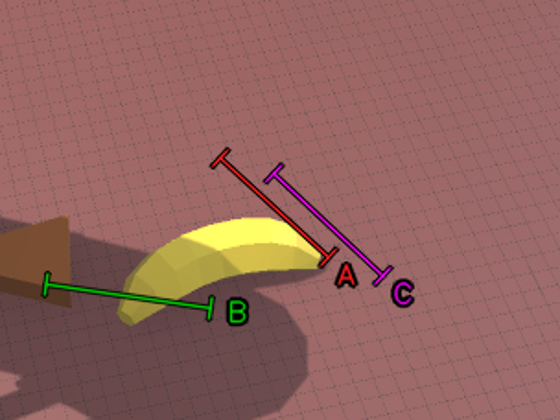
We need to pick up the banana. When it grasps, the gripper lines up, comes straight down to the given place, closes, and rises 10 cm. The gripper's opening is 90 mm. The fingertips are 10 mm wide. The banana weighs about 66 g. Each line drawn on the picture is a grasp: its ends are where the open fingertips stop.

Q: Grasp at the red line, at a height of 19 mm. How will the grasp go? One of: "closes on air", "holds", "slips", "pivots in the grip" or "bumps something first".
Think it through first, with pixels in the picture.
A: Open fingertips: [220, 158] and [328, 257]
Way in: clear.
The fingers overlap it by 5 mm from their tips.
They meet a corner or a slope.
That's too steep for friction to hold.
Answer: slips
